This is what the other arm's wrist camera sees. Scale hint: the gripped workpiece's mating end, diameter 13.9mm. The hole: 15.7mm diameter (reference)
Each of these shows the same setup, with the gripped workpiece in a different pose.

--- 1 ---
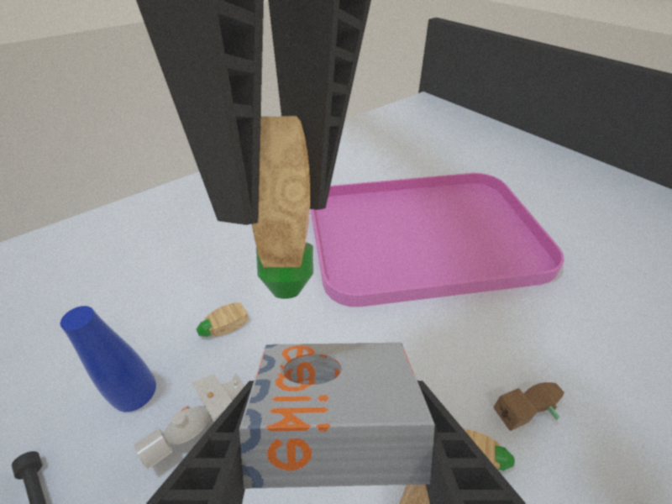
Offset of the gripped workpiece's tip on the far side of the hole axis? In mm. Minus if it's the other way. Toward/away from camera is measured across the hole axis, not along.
-0.4
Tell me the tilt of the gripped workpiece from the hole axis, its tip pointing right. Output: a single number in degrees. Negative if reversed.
0
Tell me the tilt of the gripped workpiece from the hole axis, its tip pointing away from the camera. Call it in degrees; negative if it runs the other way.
0
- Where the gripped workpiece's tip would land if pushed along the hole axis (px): (289, 368)

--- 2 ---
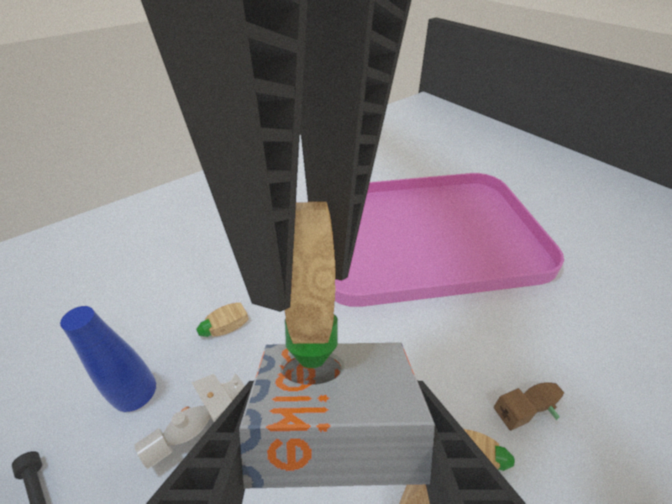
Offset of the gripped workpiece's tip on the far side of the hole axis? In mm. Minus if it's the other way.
0.0
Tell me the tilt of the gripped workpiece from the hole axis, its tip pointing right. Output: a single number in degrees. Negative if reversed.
0
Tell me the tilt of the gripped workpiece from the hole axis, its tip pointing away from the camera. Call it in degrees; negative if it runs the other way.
0
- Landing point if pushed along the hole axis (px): (312, 365)

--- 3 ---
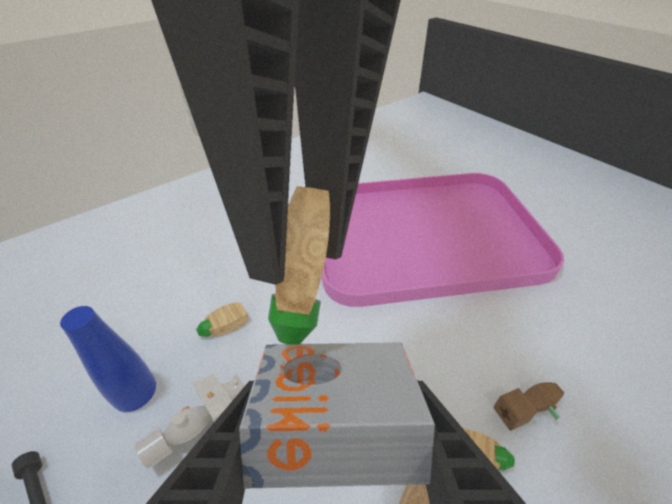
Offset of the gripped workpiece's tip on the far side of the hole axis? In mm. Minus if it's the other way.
5.2
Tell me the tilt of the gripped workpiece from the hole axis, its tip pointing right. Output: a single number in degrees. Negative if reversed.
-11
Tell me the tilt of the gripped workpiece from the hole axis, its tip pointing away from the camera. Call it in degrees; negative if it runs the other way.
-15
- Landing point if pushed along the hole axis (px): (290, 357)

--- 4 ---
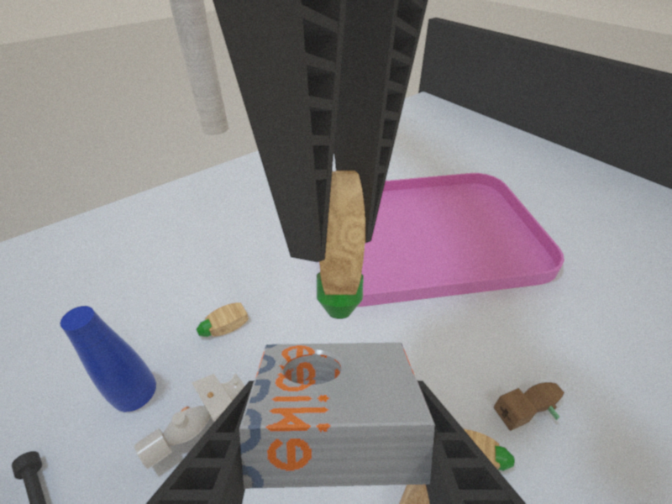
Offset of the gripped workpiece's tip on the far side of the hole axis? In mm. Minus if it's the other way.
14.6
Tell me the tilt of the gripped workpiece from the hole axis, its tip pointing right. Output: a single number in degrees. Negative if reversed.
-1
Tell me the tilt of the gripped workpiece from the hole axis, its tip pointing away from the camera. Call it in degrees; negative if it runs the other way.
1
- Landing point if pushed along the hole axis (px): (339, 339)

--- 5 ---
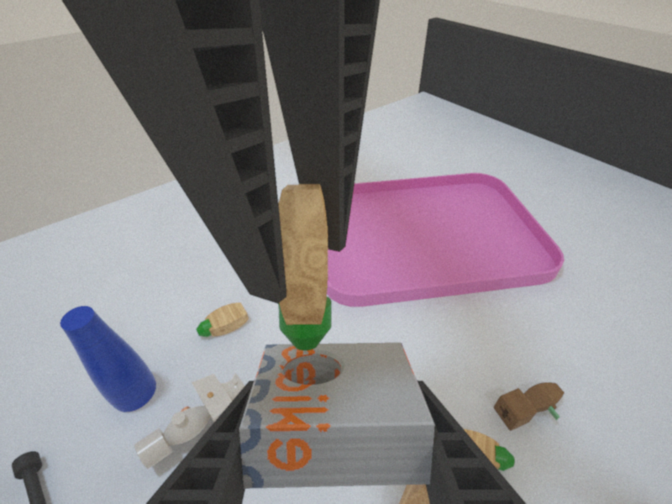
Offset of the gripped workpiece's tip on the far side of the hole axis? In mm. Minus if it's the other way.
1.4
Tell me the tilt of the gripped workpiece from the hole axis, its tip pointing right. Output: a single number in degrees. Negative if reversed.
0
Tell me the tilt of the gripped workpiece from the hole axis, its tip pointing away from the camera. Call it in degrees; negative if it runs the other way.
0
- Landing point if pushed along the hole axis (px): (306, 363)

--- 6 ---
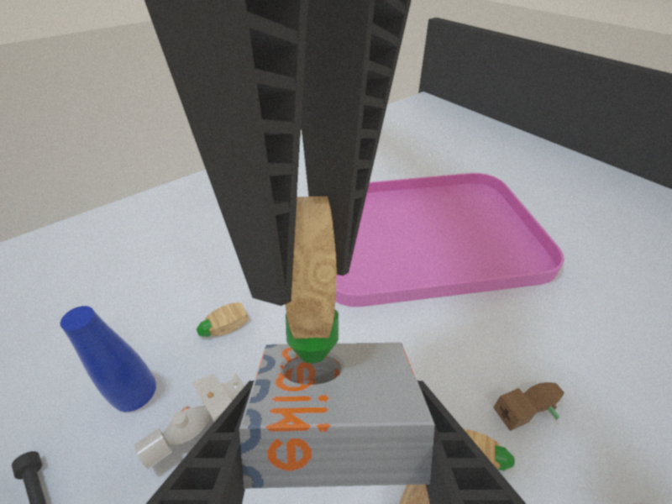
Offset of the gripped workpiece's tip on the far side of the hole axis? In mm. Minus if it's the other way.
0.0
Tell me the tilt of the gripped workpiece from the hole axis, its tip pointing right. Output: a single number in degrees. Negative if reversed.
0
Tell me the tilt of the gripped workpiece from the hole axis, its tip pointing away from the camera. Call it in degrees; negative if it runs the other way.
0
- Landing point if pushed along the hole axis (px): (313, 365)

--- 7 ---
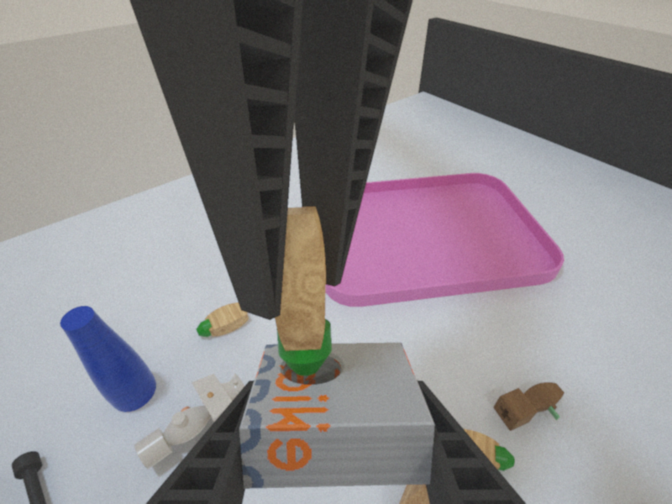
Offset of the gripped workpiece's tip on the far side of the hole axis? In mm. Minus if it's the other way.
-2.0
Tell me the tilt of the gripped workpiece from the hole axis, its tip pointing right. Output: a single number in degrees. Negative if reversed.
2
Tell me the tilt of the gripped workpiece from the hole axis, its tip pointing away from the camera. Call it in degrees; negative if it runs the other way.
-1
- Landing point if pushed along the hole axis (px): (306, 370)

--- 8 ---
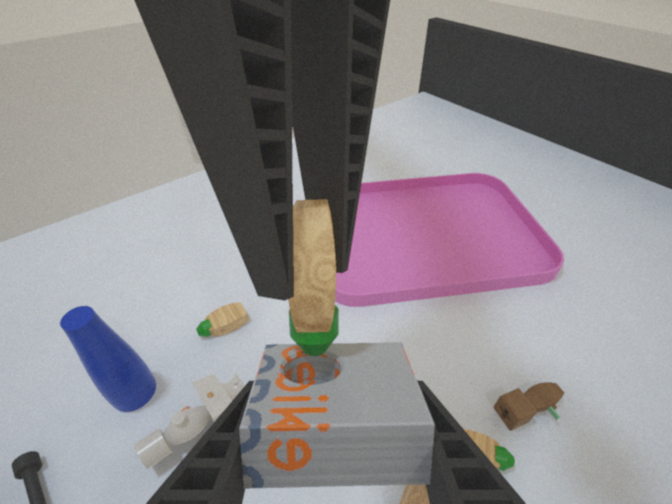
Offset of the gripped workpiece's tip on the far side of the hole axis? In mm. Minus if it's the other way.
6.6
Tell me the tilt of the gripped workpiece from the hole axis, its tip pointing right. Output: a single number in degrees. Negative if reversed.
1
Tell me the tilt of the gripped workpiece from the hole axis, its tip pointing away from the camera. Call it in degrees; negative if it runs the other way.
1
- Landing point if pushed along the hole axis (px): (314, 353)
